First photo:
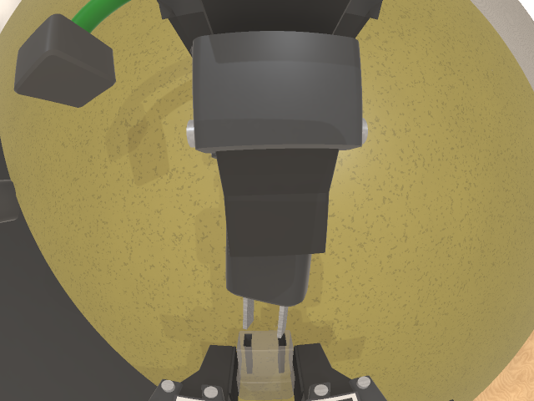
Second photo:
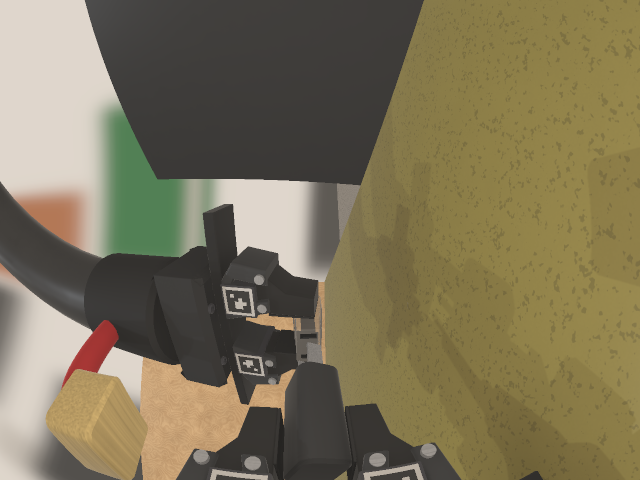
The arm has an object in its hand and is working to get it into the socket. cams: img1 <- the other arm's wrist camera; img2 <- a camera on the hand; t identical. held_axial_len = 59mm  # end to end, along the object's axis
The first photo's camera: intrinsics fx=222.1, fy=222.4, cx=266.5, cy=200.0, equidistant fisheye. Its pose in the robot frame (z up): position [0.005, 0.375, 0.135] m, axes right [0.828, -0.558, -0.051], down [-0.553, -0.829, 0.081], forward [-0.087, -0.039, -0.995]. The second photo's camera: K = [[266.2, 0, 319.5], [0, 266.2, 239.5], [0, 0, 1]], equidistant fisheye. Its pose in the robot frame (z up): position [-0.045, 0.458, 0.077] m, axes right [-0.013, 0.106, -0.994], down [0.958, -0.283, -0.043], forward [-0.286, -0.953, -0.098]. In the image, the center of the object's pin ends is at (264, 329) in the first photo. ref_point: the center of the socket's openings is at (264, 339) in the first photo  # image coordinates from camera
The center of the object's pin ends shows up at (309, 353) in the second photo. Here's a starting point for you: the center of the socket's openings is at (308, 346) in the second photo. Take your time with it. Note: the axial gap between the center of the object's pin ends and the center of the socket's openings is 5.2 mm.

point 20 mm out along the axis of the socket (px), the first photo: (263, 295)
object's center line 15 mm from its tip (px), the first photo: (266, 295)
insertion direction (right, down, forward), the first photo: [0.01, 1.00, 0.10]
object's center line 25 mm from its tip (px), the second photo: (311, 396)
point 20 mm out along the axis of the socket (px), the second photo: (310, 376)
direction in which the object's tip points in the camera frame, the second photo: [-0.07, -0.35, 0.93]
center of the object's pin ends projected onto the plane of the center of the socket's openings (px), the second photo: (308, 346)
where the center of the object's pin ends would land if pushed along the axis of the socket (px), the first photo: (264, 339)
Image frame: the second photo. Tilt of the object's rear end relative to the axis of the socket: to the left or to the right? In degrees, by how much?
0°
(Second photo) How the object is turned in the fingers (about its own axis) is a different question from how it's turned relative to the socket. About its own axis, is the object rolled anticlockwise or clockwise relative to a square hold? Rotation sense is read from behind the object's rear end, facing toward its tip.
clockwise
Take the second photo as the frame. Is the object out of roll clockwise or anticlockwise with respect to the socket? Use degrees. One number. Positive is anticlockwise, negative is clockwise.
-21
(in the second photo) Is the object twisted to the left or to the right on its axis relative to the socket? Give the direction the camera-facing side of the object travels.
right
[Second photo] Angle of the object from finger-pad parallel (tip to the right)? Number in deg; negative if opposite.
-1
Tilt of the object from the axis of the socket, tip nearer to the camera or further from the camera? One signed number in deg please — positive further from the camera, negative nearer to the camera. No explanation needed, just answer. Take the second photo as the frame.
-4
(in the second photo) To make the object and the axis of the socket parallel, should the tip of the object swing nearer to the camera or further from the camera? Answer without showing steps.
further
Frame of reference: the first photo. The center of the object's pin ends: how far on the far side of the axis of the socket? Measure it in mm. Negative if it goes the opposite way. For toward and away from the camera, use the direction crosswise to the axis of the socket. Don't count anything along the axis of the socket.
0.0
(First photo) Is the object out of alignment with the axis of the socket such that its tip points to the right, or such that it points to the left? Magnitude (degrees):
left, 4°
